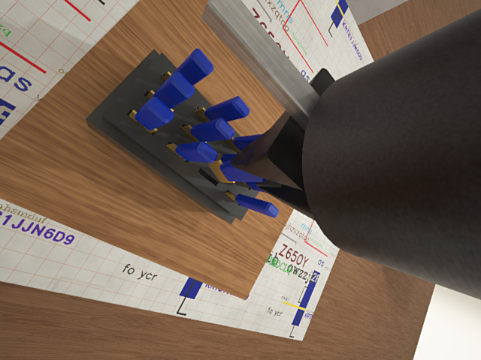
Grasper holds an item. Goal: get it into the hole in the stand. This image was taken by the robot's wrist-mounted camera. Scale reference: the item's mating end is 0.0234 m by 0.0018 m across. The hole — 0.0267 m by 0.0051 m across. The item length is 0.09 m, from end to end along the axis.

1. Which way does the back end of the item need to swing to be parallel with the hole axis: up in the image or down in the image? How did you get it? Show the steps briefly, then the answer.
Leading end at (214, 172)
50 mm back along its center line: (234, 171)
If it were straight, that would be at (241, 177)
The difference has a component of 4.7 px up in the image
At about 1.24 px/mm, that's 4.7 / 1.24 = 3.8 mm
Its back end leans asin(3.8 / 50) = 4° that way, so its leading end points down in the image
Answer: down

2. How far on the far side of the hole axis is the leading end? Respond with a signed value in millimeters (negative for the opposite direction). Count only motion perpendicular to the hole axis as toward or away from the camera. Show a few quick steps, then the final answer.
Leading end at (214, 172), hole at (208, 177)
Gap along the axis ≈ 19.0 mm
Pushed straight in, it lands at (206, 171)
Its miss has a component of 3.6 px toward the camera
Scale that way ≈ 0.84 px/mm
Offset = 3.6 / 0.84 = 4.3 mm
Answer: -4.3

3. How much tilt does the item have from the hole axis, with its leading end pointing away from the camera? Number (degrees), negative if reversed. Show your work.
If it were straight, the item would be seen about 27° from end-on
It's seen about 19° from end-on
Its back end leans 27 - 19 = 8° toward the camera, so its leading end points away from the camera
Answer: +8

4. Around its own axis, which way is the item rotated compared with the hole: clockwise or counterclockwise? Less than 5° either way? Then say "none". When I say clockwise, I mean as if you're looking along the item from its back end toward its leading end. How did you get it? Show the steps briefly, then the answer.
Across its leading end, its midline runs from (208, 164) to (219, 180)
Matched to the hole, that would run from (206, 166) to (221, 178)
So it's rolled about 17° clockwise
Answer: clockwise

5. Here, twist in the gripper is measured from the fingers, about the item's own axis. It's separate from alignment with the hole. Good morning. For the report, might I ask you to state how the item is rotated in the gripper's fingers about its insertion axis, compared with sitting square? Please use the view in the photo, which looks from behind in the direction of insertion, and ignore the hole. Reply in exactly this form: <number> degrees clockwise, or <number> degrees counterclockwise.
17 degrees clockwise

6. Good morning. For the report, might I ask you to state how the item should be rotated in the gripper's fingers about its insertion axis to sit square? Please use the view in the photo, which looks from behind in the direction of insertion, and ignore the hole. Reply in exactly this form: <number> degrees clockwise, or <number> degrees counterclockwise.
17 degrees counterclockwise

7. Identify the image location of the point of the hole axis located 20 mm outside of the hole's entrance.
(217, 179)

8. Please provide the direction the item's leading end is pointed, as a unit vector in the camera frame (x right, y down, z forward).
[-0.43, 0.00, 0.90]

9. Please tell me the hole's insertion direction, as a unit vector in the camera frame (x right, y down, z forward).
[-0.55, -0.10, 0.83]
